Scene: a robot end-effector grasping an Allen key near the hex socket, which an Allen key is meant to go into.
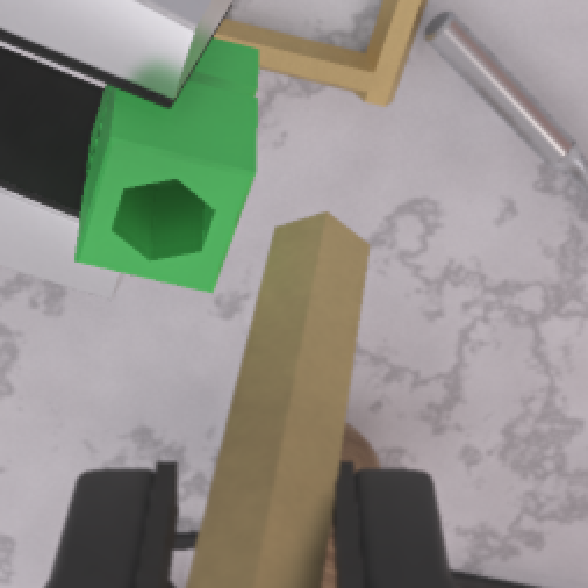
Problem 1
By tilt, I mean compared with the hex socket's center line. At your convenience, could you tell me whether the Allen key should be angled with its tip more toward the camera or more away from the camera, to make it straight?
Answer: Toward
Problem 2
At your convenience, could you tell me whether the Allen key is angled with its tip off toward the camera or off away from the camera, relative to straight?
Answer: Away
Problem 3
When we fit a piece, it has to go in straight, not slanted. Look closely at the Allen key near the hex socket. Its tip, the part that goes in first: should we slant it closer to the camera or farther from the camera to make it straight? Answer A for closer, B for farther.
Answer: A
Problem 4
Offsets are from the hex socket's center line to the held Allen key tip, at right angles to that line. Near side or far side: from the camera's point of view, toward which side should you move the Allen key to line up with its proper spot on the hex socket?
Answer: Far side
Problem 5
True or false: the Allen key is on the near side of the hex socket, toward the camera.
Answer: True
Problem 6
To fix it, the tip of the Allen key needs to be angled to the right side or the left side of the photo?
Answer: It needs to be angled to the left side.
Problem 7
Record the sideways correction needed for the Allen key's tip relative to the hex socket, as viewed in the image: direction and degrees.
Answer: Left, 6.4°
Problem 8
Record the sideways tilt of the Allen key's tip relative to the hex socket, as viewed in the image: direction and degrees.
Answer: Right, 6.4°
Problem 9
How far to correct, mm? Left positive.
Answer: 15 mm
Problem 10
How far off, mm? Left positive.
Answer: -15 mm
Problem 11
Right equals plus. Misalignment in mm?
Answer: 15 mm
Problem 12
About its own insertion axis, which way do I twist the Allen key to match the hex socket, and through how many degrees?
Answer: Clockwise, through 8.5 degrees.
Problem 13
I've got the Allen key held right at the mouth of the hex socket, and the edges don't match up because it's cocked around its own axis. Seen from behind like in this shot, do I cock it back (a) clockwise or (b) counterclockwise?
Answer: a
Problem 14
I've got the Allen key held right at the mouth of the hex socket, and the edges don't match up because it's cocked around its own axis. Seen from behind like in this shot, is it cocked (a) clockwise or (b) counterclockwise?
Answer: b
